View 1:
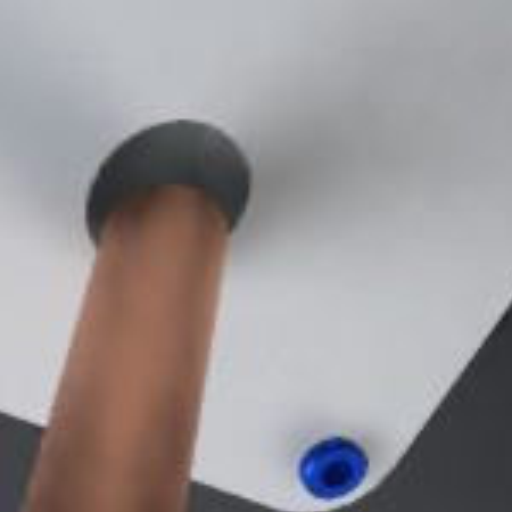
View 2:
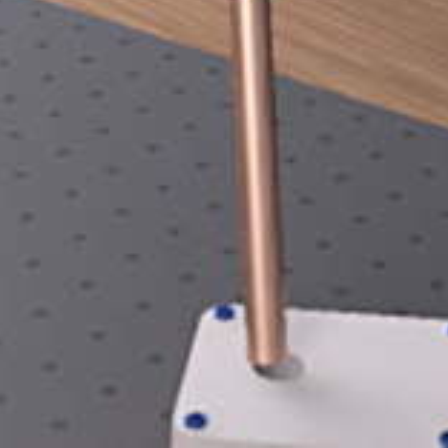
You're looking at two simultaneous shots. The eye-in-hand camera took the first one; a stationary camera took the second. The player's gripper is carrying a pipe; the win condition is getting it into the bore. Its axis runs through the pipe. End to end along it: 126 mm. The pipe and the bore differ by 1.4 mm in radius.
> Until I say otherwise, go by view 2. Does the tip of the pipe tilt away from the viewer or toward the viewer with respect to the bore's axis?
toward
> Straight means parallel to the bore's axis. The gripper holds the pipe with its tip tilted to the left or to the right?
The tip is tilted to the right.
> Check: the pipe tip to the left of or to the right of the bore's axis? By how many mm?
left, 3.1 mm
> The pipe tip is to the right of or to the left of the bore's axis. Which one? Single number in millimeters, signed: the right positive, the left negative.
-3.1
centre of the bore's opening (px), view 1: [167, 197]
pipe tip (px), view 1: [163, 242]
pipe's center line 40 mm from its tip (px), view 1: [117, 450]
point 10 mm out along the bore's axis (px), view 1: [205, 243]
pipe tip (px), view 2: [267, 359]
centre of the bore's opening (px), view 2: [279, 366]
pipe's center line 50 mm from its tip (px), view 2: [257, 152]
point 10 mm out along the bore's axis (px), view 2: [281, 329]
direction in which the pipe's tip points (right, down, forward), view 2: [0.06, 0.99, -0.09]
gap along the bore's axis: 2.0 mm
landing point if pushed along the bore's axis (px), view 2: [267, 367]
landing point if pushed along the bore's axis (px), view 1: [156, 234]
